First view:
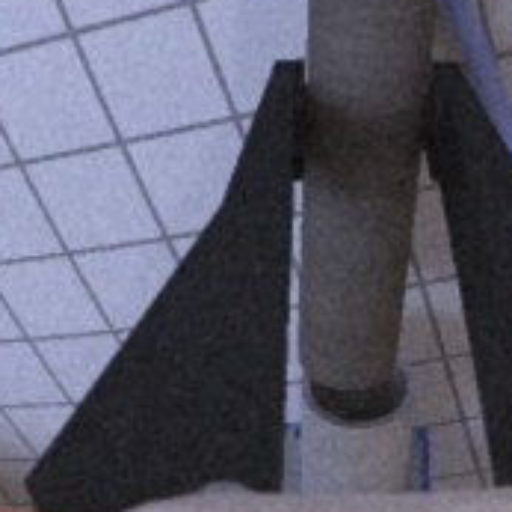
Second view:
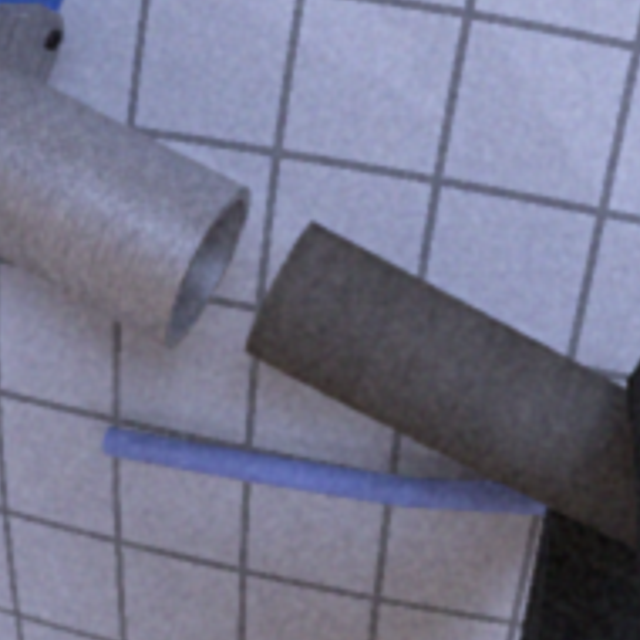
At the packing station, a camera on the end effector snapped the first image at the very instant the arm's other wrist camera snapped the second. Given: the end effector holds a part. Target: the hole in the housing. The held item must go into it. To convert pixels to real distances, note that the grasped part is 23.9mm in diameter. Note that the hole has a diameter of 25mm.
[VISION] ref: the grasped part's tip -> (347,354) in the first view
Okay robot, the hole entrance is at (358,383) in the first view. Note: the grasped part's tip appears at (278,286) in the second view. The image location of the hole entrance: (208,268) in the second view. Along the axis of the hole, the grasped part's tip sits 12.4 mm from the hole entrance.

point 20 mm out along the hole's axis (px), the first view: (361,329)
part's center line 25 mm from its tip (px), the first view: (353,276)
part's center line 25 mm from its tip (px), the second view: (413,358)
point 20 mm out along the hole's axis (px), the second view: (314,322)
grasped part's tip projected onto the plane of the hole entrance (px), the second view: (213,252)
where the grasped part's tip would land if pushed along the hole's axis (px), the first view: (345,386)
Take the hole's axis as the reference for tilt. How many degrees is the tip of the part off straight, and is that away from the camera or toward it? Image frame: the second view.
2°, toward the camera
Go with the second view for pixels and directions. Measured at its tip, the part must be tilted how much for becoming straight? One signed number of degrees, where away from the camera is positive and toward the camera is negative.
+2°
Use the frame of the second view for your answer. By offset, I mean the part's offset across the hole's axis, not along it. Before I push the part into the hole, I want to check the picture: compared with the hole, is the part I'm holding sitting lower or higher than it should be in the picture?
higher
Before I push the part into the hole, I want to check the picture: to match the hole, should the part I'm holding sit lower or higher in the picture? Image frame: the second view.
lower
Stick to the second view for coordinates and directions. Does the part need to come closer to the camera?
No.
